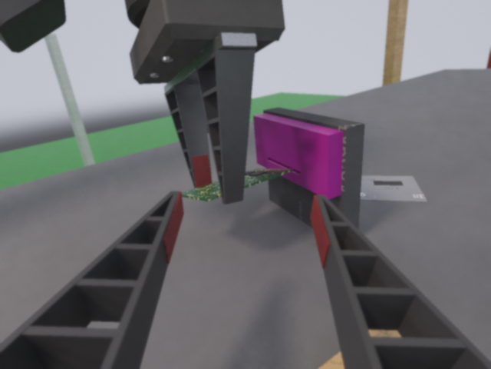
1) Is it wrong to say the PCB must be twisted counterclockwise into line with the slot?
Yes

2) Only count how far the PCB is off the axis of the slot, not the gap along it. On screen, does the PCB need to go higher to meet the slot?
Yes

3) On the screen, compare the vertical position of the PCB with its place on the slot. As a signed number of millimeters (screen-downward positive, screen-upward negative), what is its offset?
+1 mm

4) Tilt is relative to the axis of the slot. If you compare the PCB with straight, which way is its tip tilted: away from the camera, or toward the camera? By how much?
Away from the camera, 8 degrees

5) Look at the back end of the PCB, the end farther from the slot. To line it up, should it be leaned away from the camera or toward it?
Away

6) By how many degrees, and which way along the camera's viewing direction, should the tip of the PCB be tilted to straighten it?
8° toward the camera

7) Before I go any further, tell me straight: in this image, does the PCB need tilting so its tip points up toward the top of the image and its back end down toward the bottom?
No

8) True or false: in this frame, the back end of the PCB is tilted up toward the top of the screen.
False

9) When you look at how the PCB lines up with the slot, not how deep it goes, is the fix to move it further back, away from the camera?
Yes

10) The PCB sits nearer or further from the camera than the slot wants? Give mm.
Nearer, 5 mm.

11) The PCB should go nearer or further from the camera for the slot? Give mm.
Further, 5 mm.
